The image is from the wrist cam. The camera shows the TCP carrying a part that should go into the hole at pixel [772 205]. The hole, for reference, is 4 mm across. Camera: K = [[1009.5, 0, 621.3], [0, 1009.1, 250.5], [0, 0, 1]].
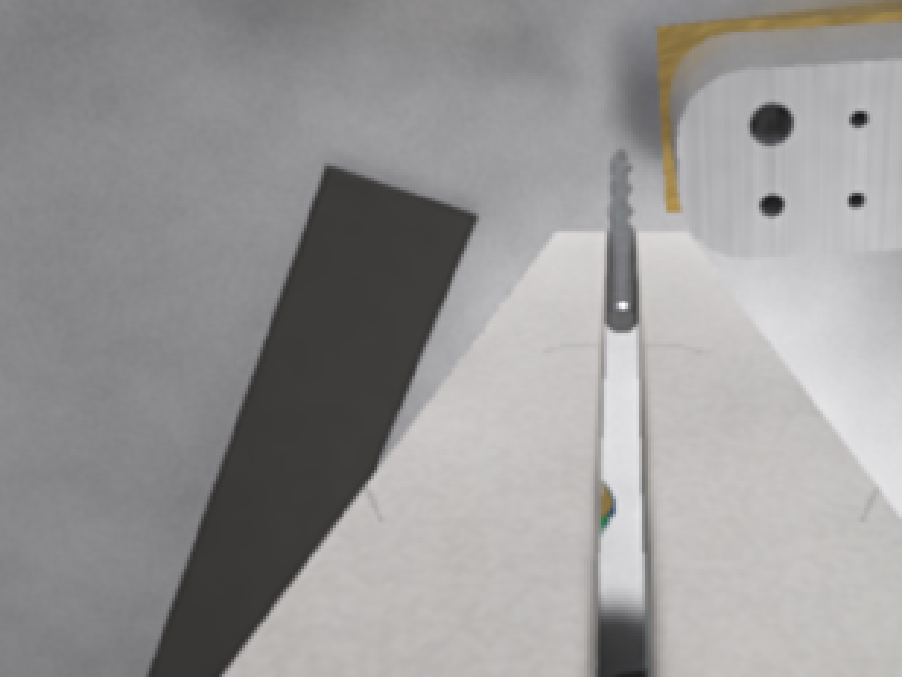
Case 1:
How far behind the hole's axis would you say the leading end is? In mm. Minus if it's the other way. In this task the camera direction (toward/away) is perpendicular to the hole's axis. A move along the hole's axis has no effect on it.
-12.9
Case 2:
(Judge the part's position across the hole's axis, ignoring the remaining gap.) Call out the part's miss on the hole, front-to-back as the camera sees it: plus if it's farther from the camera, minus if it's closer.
-12.9 mm
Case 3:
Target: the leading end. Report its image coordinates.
(621, 159)
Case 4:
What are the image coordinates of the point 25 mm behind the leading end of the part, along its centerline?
(621, 221)
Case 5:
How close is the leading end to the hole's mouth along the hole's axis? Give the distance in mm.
1.2 mm
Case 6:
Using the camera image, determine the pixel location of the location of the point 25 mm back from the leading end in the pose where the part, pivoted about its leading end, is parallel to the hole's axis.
(622, 223)
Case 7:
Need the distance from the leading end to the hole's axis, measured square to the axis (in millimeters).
24.7
